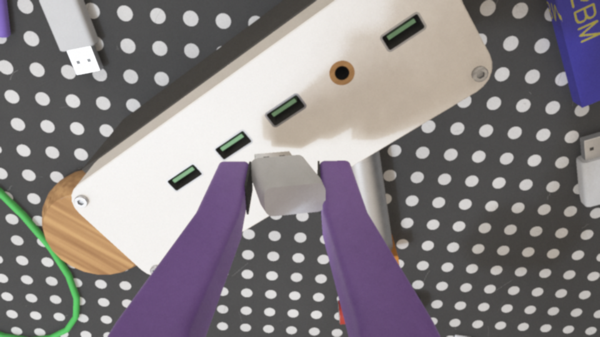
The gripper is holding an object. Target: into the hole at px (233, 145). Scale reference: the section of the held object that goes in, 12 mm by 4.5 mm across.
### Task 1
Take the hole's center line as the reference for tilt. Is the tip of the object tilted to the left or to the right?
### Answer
The tip is tilted to the left.
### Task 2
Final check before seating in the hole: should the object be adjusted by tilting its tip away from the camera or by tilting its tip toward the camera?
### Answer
It should be adjusted by tilting its tip 14° toward the camera.
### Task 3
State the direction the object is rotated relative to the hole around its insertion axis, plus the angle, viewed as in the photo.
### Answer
clockwise, 35°
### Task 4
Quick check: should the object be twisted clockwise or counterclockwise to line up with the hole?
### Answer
counterclockwise
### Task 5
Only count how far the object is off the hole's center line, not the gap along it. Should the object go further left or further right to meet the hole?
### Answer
left
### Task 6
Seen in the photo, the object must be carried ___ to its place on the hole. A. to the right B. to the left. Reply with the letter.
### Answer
B
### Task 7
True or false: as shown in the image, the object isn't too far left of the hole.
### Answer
True
